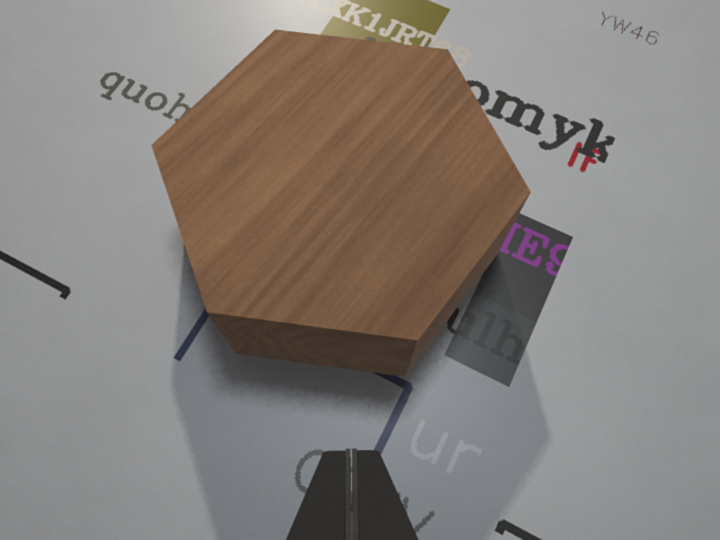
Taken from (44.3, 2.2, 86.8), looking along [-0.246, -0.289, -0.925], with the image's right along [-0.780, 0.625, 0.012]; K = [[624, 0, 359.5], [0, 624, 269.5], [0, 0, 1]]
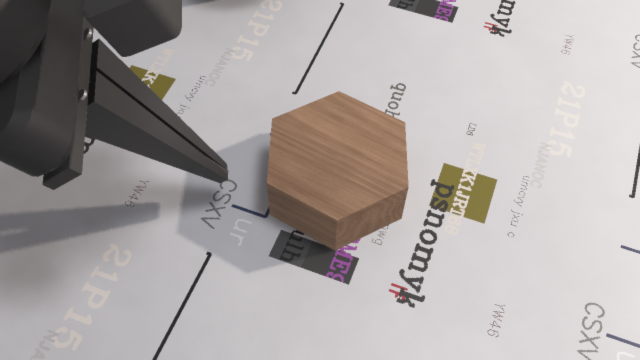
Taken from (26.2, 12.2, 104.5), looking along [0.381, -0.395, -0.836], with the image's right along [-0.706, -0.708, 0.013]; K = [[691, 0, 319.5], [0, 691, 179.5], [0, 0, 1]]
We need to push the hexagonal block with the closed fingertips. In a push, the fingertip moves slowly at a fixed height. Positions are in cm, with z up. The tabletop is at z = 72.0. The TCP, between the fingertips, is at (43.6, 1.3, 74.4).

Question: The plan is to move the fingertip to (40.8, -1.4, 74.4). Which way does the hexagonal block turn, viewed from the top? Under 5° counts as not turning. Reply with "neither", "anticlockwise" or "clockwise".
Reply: anticlockwise

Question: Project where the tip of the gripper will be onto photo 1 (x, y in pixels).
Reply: (375, 273)

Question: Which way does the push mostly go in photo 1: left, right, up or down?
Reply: up

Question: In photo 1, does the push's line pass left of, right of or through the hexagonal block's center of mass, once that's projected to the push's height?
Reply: Right of it

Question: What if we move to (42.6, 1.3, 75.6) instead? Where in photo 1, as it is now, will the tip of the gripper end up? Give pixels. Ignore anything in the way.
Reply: (395, 416)
